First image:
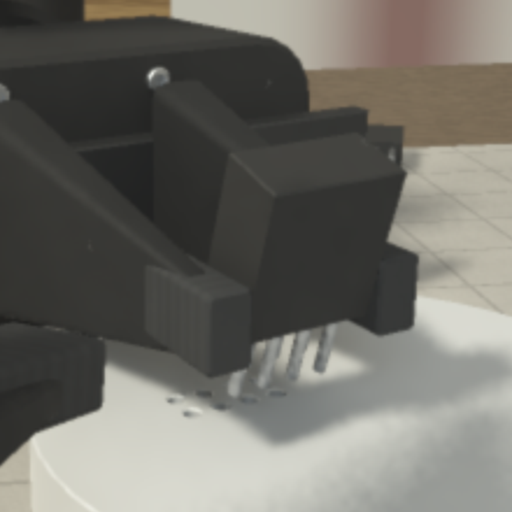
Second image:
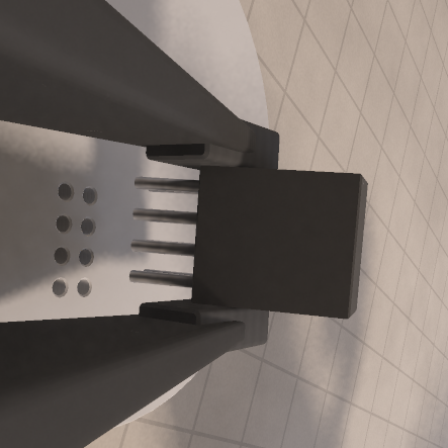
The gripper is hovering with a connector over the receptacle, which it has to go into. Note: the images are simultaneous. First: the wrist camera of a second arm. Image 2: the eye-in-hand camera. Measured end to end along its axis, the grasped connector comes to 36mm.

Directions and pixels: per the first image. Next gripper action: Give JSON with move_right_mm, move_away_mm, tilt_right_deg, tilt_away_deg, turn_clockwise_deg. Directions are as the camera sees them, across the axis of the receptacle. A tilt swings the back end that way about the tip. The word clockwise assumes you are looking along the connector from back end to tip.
{"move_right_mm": -6.3, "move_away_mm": 5.0, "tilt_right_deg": -9, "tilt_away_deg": 15, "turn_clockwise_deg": 2}
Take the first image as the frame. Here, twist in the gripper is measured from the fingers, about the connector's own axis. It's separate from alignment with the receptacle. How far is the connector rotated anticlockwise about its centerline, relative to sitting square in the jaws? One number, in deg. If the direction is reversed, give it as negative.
0
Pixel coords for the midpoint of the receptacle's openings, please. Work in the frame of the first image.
[226, 395]
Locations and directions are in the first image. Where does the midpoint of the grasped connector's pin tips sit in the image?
[268, 369]
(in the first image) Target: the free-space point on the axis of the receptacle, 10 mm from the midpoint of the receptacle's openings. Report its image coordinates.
[227, 336]
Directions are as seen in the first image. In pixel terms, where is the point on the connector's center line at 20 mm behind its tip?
[294, 261]
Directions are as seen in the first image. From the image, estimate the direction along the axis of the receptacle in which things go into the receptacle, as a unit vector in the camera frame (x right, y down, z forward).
[0.02, 0.96, 0.29]
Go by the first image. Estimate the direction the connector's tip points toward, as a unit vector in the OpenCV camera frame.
[-0.11, 0.83, 0.54]
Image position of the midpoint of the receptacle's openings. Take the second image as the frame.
[75, 240]
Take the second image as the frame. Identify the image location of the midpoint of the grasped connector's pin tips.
[141, 230]
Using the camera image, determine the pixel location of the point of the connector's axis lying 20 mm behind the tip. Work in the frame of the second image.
[256, 239]
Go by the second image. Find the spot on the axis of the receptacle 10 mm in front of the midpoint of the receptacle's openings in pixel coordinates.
[120, 244]
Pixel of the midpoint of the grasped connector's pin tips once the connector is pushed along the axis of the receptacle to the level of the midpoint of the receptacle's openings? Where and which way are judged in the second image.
[110, 228]
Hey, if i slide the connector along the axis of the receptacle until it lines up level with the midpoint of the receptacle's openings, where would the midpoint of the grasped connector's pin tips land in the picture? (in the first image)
[267, 412]
